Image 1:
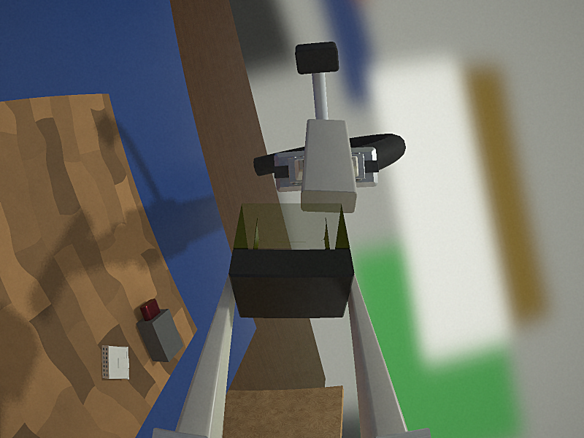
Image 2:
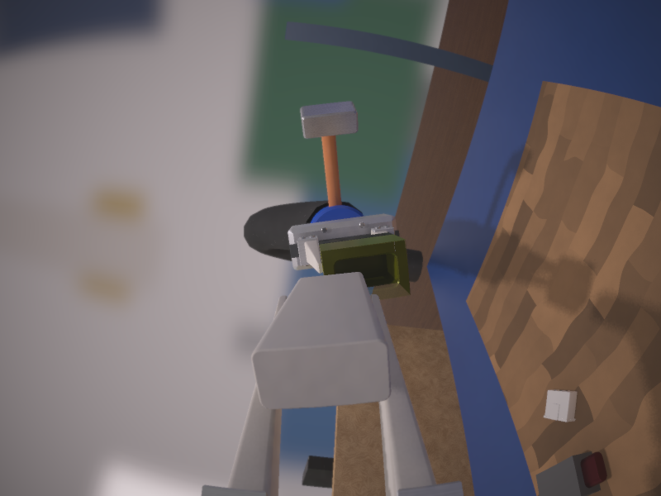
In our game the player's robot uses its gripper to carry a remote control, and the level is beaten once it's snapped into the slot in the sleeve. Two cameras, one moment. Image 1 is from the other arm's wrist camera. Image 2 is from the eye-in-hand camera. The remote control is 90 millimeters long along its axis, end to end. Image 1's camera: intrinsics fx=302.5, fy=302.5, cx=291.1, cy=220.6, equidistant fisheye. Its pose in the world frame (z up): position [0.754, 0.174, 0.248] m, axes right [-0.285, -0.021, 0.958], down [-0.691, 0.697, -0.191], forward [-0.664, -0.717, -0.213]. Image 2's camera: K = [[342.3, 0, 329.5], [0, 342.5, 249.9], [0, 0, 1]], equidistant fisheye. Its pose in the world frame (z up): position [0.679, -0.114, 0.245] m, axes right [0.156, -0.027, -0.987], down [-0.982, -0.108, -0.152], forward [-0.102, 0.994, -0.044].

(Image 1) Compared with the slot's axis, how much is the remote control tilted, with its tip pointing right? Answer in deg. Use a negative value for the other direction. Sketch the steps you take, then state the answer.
Tip at (328, 202)
50 mm back along its center line: (327, 154)
If it were straight, that would be at (321, 157)
The difference has a component of 6.0 px right
At about 1.44 px/mm, that's 6.0 / 1.44 = 4.2 mm
Its rear end leans asin(4.2 / 50) = 5° that way, so its tip points left
Answer: -5
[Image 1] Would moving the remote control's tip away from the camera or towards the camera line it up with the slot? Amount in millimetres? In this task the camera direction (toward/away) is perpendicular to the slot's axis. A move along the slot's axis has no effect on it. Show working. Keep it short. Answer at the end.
Image 1: tip at (328, 202), slot at (291, 227)
Image 2: tip at (331, 291), slot at (367, 274)
Let g be the gap along the axis, d the offset away from image 1's camera, and s the offset to the right in image 1
s ≈ 20.6 mm
In image 1 it looks 14.1 mm out along the axis: 0.68 g - 0.73 d + 0.07 s = 14.1
In image 2 it looks -3.6 mm out along the axis: 0.27 g + 0.79 d - 0.55 s = -3.6
Solving: g = 21.3 mm, d = 2.5 mm
Answer: Towards, 2.5 mm
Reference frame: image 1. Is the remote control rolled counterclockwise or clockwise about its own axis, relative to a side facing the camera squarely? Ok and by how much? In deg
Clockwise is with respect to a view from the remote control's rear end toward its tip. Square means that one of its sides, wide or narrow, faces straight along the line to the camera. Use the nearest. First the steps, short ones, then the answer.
Across its tip, its midline runs from (301, 201) to (355, 203)
Square to the camera, that would run from (301, 202) to (355, 201)
So it's rolled about 4° counterclockwise
Answer: Counterclockwise, 4 deg
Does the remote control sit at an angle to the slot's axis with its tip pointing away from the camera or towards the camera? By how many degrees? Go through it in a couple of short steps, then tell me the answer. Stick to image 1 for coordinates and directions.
Tip at (328, 202)
50 mm back along its center line: (327, 154)
If it were straight, that would be at (321, 157)
The difference has a component of 2.8 px towards the camera
At about 1.25 px/mm, that's 2.8 / 1.25 = 2.2 mm
Its rear end leans asin(2.2 / 50) = 3° that way, so its tip points away from the camera
Answer: Away, 3 deg
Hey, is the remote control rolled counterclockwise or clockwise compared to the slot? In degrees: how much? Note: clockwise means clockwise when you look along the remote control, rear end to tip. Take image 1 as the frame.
Clockwise, 1 deg
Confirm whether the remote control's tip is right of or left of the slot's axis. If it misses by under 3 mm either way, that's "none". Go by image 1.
Right
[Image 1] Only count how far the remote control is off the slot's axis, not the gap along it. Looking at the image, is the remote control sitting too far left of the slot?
No
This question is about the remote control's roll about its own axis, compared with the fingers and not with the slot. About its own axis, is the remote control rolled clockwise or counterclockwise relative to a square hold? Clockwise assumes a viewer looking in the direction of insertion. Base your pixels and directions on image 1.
Counterclockwise
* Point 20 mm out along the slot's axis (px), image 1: (291, 202)
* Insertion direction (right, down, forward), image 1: [0.00, 0.67, -0.75]
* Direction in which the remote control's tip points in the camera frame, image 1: [-0.08, 0.70, -0.71]
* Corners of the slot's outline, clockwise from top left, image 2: (334, 261), (395, 252), (398, 286), (338, 295)
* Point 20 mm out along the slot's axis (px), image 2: (373, 282)
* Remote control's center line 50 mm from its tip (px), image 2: (327, 323)
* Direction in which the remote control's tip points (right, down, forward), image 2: [0.03, -0.10, 0.99]
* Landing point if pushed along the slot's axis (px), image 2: (329, 280)
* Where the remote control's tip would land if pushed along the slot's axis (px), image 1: (332, 228)
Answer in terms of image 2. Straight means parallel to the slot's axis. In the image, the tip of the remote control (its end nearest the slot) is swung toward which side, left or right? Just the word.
right
